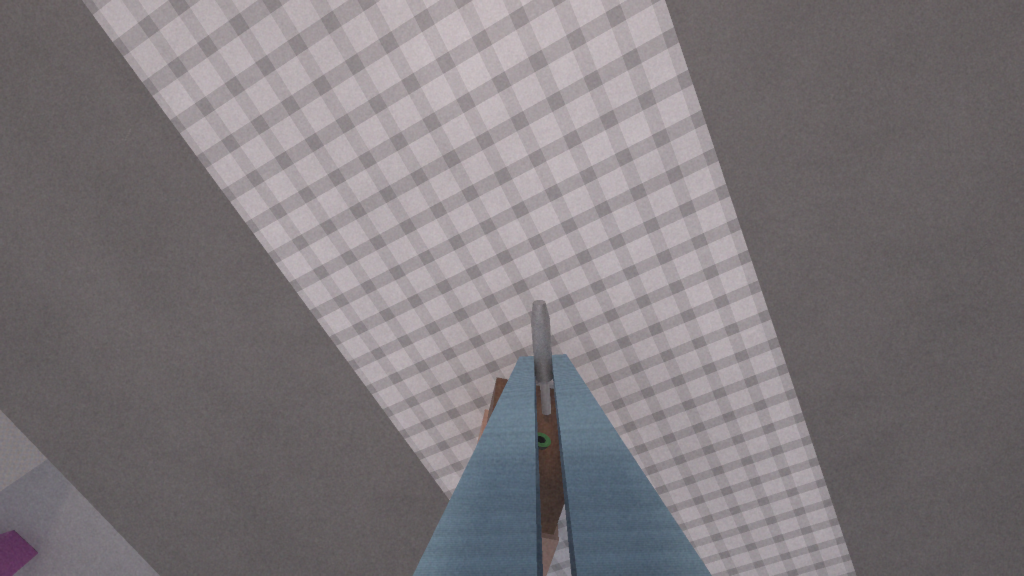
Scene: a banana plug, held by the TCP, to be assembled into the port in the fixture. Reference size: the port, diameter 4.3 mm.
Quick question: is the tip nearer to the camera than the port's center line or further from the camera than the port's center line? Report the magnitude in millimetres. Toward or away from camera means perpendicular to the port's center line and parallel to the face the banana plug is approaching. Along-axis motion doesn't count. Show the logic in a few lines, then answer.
Tip at (546, 413), port at (540, 439)
Gap along the axis ≈ 12.6 mm
Pushed straight in, it lands at (539, 436)
Its miss has a component of 2.9 px further from the camera
Scale that way ≈ 1.5 px/mm
Offset = 2.9 / 1.5 = 1.9 mm
So: Further, 1.9 mm
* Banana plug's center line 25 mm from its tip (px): (543, 362)
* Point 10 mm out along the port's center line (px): (546, 421)
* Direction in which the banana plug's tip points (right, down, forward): [0.09, 0.93, 0.36]
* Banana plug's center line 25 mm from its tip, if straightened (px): (561, 363)
